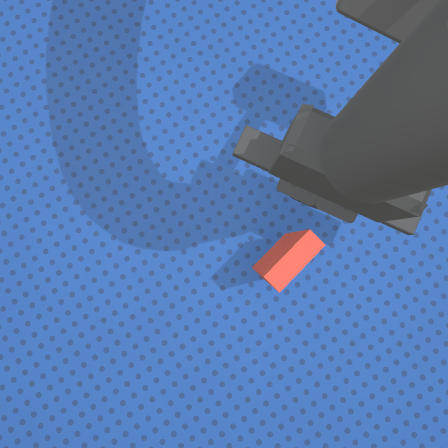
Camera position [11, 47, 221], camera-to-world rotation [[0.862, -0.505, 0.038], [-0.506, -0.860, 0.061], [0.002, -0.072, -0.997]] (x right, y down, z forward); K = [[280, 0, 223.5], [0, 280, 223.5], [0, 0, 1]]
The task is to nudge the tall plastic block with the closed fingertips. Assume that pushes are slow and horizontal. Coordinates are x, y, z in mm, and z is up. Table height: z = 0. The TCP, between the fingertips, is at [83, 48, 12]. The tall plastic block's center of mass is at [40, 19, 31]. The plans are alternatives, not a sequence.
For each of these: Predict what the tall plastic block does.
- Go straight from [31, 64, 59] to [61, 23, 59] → It starts to tip over.
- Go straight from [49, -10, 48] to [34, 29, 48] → It starts to tip over.
